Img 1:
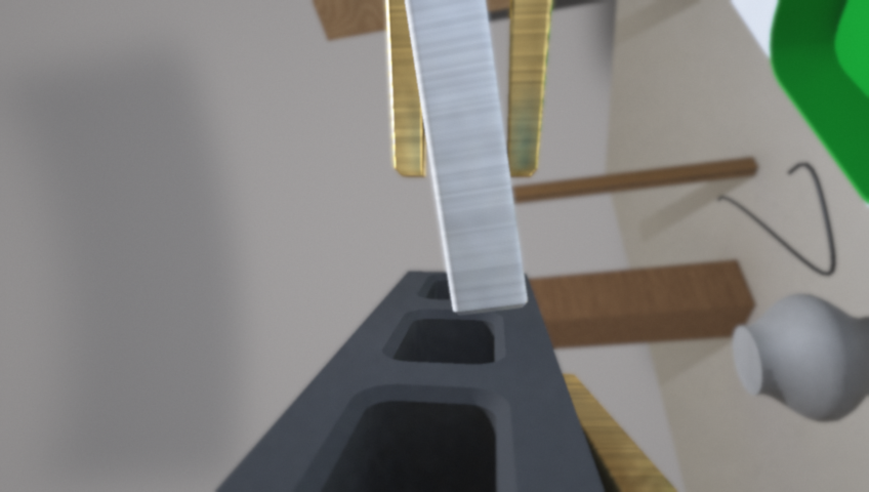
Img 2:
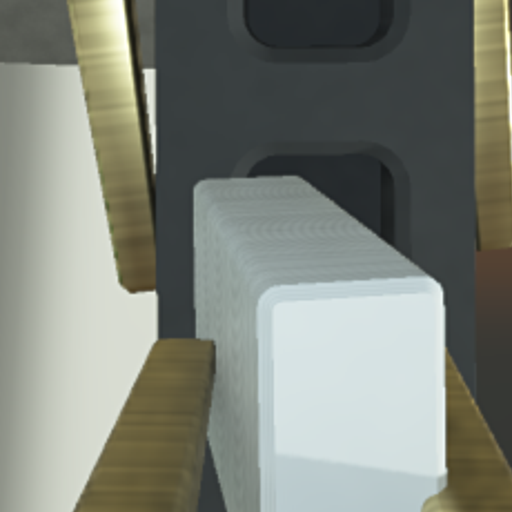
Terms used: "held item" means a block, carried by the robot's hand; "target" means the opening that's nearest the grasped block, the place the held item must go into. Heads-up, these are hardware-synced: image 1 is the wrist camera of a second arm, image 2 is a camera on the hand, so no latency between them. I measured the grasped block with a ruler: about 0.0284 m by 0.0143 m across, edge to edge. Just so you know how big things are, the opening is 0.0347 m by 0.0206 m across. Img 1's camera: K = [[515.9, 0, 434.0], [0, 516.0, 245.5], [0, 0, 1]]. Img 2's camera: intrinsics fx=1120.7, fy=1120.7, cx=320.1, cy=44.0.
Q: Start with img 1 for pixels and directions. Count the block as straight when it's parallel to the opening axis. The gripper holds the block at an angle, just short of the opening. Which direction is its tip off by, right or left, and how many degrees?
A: Right, 9 degrees
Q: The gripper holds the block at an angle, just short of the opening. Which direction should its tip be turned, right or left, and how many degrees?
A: Left, 9 degrees
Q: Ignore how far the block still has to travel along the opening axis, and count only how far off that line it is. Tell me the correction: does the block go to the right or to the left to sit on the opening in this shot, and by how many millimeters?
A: To the left, 9 millimeters
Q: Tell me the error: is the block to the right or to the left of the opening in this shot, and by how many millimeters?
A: To the right, 9 millimeters
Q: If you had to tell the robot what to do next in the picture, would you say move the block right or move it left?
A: I'd say move it left.
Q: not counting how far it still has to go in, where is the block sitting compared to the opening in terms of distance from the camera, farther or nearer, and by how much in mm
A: nearer, 2 mm
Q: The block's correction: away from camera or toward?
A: Away from the camera.
